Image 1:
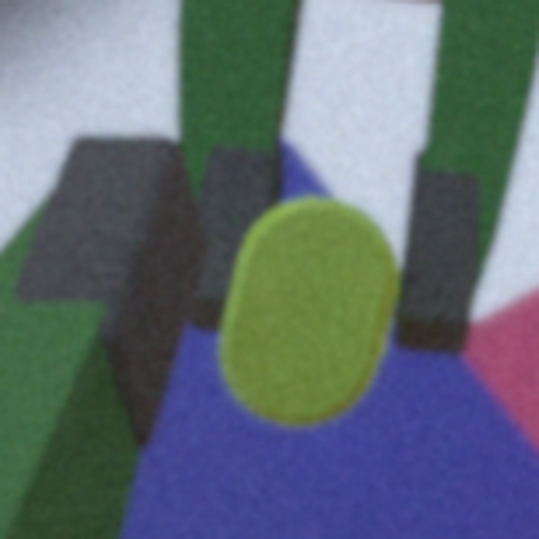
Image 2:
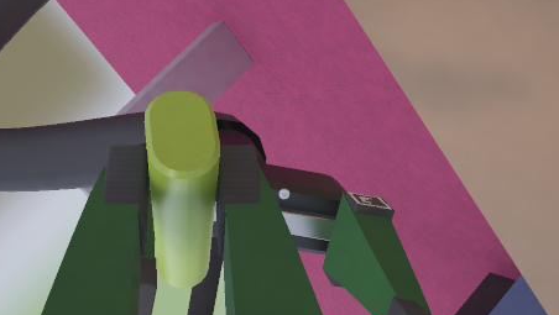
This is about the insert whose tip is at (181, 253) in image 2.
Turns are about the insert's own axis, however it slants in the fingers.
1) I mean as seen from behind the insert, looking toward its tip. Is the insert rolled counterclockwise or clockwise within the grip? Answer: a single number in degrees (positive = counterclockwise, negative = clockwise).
+7
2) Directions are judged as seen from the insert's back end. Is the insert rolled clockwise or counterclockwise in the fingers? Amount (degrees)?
Counterclockwise, 7°
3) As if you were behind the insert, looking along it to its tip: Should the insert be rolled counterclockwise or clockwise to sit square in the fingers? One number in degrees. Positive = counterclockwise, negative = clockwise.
-7
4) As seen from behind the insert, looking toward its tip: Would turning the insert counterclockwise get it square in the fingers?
No
